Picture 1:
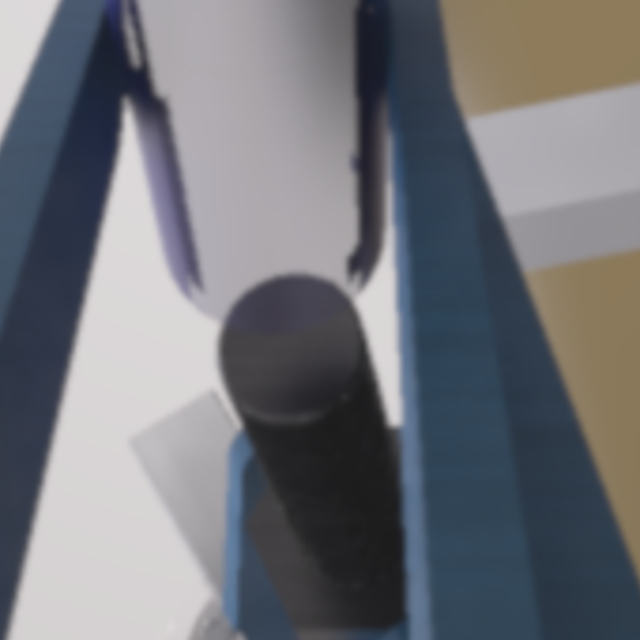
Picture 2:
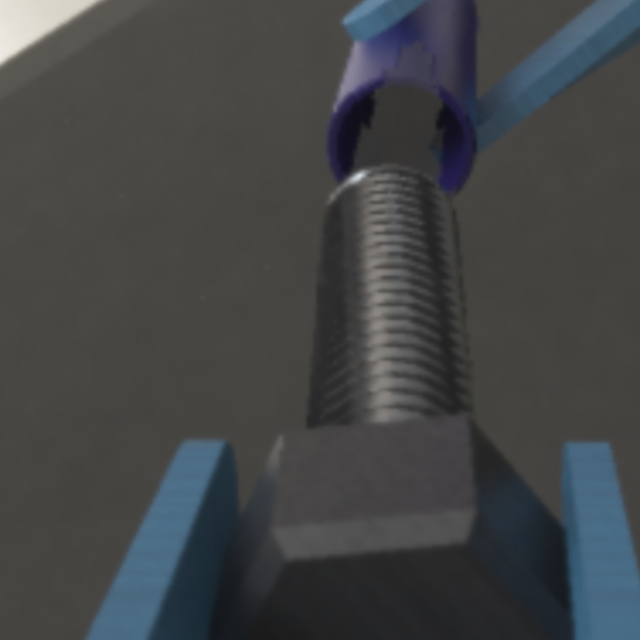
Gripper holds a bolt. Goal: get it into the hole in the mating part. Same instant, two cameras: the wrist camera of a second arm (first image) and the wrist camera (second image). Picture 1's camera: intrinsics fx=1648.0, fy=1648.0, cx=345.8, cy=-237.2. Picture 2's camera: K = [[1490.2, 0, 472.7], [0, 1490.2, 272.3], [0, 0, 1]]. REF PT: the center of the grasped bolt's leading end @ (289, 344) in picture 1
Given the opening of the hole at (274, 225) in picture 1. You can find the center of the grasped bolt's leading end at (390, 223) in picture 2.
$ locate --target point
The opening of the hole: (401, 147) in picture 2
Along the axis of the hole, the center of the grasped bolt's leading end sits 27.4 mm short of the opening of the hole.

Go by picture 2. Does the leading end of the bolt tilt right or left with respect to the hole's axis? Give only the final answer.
Left
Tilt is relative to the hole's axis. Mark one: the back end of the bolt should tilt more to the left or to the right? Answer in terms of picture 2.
left
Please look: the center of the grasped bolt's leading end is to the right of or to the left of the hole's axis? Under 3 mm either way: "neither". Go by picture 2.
neither
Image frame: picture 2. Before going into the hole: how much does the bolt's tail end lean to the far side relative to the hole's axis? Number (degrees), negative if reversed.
+4.2
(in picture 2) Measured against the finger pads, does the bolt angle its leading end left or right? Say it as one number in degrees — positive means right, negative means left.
-3.2
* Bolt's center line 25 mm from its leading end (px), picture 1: (320, 429)
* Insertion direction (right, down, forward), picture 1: [-0.01, -0.65, -0.76]
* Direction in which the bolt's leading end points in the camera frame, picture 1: [-0.11, -0.65, -0.75]
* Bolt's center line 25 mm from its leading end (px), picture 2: (391, 331)
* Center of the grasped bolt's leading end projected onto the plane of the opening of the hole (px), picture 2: (402, 149)
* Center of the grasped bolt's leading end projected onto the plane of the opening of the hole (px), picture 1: (277, 224)
